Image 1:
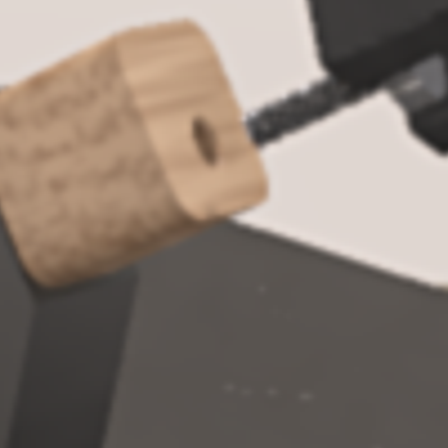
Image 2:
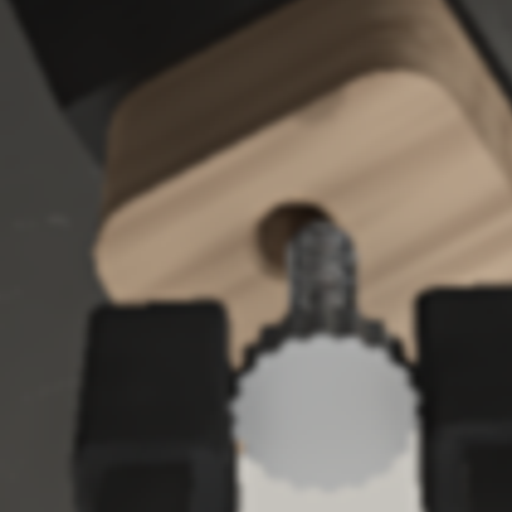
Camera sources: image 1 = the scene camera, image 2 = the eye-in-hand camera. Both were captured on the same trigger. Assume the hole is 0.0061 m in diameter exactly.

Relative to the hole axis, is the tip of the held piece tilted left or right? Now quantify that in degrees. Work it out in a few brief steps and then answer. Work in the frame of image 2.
Tip at [323, 251]
20 mm back along its center line: [325, 404]
If it were straight, that would be at [330, 399]
The difference has a component of 4.8 px left
At about 15.61 px/mm, that's 4.8 / 15.61 = 0.3 mm
Its back end leans asin(0.3 / 20) = 1° that way, so its tip points right
=> Right, 1°
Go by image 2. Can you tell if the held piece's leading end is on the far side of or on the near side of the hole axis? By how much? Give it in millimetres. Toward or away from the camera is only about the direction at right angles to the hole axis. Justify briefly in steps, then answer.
Image 2: tip at [323, 251], hole at [296, 240]
Image 1: tip at [252, 131], hole at [207, 142]
Let g be the gap along the axis, d the offset away from image 2's camera, and s the offset to the right in image 2
s ≈ 1.9 mm
In image 2 it looks 0.9 mm out along the axis: 0.47 g + 0.88 d - 0.01 s = 0.9
In image 1 it looks 5.0 mm out along the axis: 0.93 g + 0.2 d - 0.3 s = 5.0
Solving: g = 6.5 mm, d = -2.4 mm
=> Near side, 2.4 mm
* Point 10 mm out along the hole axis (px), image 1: [283, 107]
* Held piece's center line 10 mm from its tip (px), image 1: [330, 94]
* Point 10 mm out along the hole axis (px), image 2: [298, 307]
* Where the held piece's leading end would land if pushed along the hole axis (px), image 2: [321, 209]
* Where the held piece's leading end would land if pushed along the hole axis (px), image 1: [202, 154]
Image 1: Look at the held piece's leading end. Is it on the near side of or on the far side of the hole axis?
Near side
